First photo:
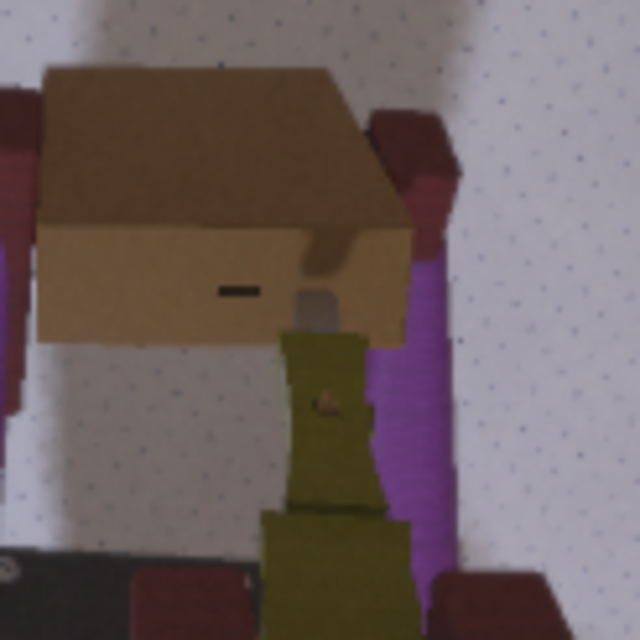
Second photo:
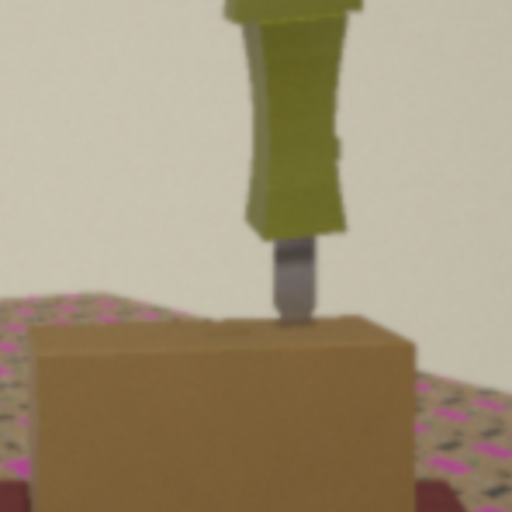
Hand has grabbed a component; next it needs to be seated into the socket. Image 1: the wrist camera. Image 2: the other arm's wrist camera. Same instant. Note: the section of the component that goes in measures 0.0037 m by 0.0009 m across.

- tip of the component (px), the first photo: (315, 291)
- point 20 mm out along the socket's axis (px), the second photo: (226, 110)
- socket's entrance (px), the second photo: (228, 332)
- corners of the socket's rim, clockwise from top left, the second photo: (205, 332), (247, 330), (251, 333), (208, 334)
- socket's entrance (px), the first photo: (239, 291)
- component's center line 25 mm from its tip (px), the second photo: (292, 46)
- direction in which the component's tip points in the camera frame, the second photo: [0.09, 0.95, 0.29]

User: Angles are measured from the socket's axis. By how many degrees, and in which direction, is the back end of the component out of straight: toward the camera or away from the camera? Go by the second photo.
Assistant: 14°, toward the camera
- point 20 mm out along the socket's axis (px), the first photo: (268, 405)

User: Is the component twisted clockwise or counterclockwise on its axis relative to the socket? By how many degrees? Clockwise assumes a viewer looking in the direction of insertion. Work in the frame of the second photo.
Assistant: Can't tell exactly from this view: somewhere between 13° clockwise and 19° counterclockwise. I'd look again from closer, or from another side.
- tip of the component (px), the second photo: (295, 318)
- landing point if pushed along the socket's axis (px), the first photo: (313, 285)
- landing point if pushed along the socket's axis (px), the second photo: (295, 329)
